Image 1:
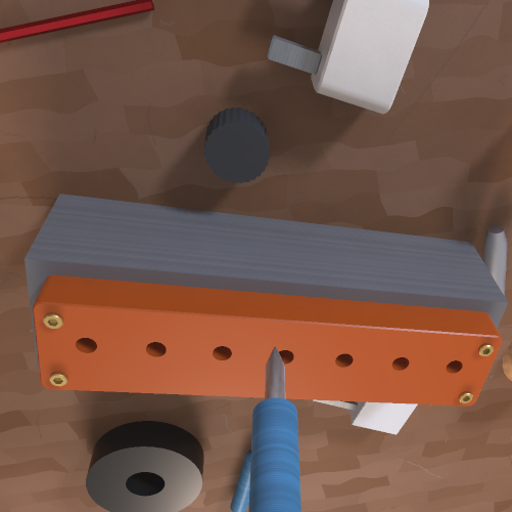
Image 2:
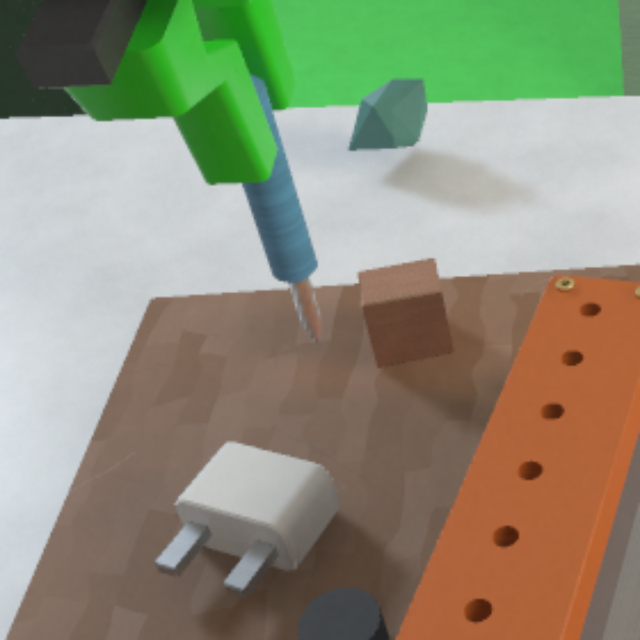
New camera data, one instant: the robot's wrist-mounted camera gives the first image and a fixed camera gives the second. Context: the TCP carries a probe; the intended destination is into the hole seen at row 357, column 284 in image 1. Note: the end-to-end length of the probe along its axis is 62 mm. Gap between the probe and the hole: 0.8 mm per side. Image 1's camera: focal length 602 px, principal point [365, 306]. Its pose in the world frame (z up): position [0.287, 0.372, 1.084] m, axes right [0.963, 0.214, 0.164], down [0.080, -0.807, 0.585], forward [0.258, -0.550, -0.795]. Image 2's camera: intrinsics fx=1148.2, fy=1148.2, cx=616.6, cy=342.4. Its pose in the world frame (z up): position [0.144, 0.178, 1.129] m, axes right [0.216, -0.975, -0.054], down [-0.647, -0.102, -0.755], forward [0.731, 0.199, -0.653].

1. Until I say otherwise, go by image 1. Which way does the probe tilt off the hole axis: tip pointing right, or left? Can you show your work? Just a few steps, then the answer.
Tip at [275, 347]
30 mm back along its center line: [275, 451]
If it were straight, that would be at [282, 450]
The difference has a component of 7.4 px left
At about 5.42 px/mm, that's 7.4 / 5.42 = 1.4 mm
Its tail end leans asin(1.4 / 30) = 3° that way, so its tip points right
So: Right

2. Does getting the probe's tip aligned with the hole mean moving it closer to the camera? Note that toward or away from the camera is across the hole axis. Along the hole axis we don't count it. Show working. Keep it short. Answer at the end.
Image 1: tip at [275, 347], hole at [284, 357]
Image 2: tip at [318, 343], hole at [530, 470]
Let g be the gap along the axis, d the offset away from image 1's camera, and s the offset to the right in image 1
s ≈ -2.3 mm
In image 1 it looks -2.3 mm out along the axis: 0.65 g + 0.76 d + 0.01 s = -2.3
In image 2 it looks -38.9 mm across the axis (right is positive): 0.98 d + 0.19 s = -38.9
Solving: g = 42.4 mm, d = -39.2 mm
So: No

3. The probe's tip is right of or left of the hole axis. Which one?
Left
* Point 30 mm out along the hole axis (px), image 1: [291, 426]
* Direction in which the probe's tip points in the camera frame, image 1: [-0.12, -0.59, 0.80]
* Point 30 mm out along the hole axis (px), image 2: [515, 373]
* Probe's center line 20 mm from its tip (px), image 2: [295, 268]
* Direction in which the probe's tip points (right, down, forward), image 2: [0.05, 0.73, 0.69]
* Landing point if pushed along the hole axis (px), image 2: [359, 481]
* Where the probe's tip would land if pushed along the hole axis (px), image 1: [268, 252]

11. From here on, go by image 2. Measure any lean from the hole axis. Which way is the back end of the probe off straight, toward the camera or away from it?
Toward the camera, by 3°.

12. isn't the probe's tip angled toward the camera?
no
